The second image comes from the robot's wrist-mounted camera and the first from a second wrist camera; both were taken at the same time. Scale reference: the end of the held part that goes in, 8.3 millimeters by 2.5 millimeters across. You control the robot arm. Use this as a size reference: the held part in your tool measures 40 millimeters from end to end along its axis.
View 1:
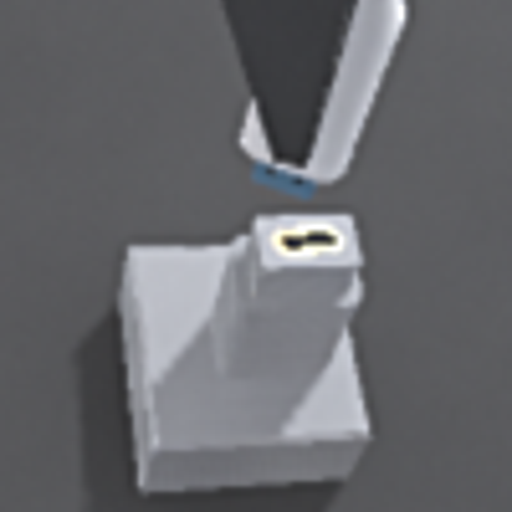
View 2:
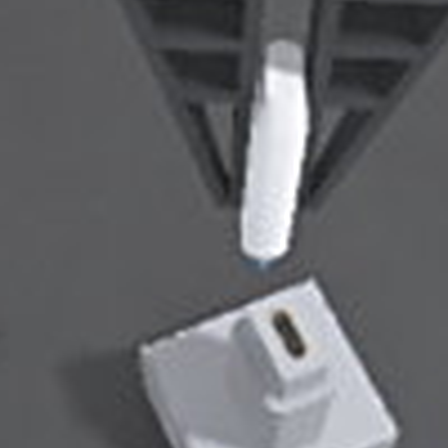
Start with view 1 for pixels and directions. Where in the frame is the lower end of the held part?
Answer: [282, 184]
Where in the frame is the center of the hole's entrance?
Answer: [308, 240]
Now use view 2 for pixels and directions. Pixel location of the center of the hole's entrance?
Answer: [288, 333]
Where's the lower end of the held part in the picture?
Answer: [260, 243]
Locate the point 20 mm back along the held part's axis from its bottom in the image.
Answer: [270, 167]
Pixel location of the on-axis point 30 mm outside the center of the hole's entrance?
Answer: [308, 236]
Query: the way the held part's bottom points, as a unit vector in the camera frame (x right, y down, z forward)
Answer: [-0.04, 0.52, 0.85]
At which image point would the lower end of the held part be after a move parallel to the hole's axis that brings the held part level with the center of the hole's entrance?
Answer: [252, 300]
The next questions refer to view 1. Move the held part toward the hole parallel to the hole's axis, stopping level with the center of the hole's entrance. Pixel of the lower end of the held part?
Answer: [257, 258]
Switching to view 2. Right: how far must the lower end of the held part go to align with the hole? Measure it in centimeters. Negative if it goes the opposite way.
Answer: 0.6
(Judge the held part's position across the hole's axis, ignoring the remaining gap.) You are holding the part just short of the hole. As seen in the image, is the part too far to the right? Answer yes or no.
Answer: No
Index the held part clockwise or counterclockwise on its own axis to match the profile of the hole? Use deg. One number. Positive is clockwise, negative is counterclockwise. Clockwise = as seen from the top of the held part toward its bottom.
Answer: -26
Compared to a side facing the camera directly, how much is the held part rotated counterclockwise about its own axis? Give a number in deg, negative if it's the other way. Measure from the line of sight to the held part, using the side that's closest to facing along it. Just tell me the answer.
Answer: 7
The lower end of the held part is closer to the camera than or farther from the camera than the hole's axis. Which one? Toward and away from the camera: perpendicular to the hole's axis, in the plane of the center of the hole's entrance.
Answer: Farther
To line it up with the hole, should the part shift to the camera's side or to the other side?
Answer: the camera's side
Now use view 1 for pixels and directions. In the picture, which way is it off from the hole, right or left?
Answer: left
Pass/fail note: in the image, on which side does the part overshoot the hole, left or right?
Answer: Left
